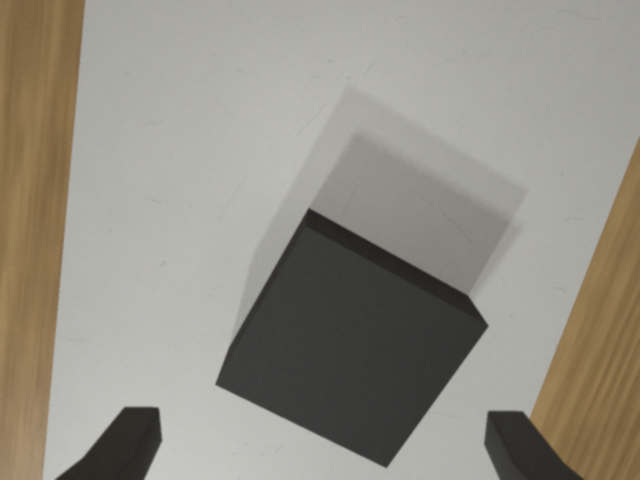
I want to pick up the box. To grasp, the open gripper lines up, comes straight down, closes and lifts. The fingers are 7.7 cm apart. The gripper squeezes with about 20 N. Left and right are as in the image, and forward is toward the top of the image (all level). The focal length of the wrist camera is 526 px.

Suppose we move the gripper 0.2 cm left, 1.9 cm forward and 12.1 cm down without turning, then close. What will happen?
It slips out as the fingers close.

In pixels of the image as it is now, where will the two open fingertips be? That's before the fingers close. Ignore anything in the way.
[233, 221] and [405, 222]

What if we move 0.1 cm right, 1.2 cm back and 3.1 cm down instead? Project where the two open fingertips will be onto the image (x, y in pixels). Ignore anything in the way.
[197, 397] and [455, 399]

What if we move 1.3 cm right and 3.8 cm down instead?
[240, 348] and [492, 351]

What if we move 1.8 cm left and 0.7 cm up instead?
[72, 444] and [415, 448]

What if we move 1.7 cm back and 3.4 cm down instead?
[198, 402] and [448, 405]

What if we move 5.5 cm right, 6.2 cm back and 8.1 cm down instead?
[364, 433] and [549, 435]

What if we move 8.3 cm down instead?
[225, 292] and [423, 294]
